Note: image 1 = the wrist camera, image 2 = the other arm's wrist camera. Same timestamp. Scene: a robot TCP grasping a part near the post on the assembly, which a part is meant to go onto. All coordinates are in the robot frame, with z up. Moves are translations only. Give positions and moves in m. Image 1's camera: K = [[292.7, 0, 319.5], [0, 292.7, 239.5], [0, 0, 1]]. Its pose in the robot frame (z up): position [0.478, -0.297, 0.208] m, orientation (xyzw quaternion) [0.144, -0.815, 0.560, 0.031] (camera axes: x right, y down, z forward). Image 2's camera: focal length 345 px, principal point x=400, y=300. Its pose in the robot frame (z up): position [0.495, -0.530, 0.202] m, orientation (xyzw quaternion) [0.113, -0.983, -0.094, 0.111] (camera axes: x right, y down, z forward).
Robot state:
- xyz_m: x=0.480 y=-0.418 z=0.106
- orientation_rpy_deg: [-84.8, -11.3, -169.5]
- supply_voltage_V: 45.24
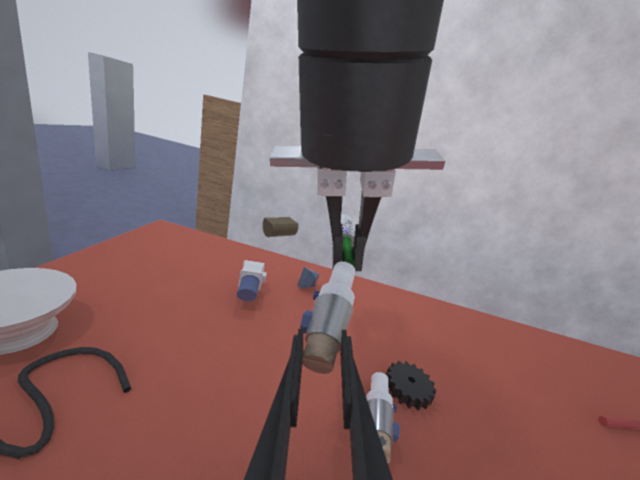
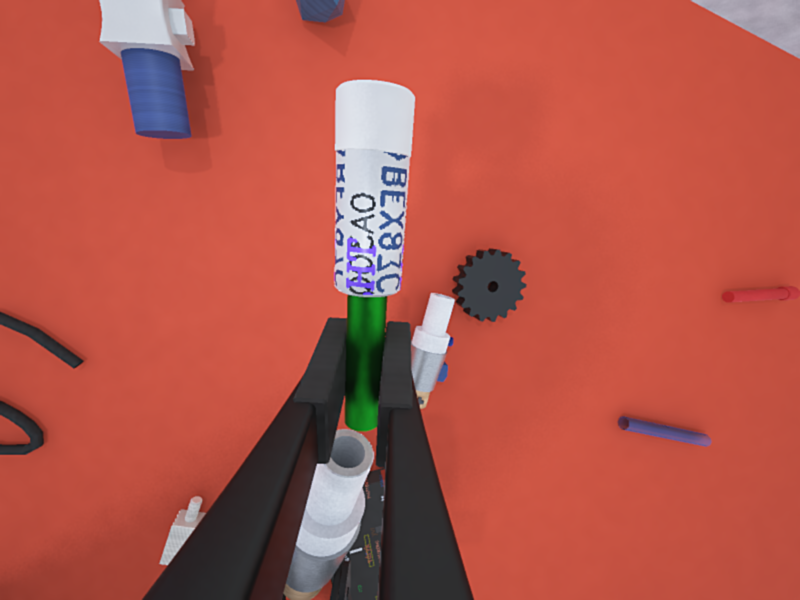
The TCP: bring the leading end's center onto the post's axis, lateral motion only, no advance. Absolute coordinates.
x=0.476 y=-0.419 z=0.105
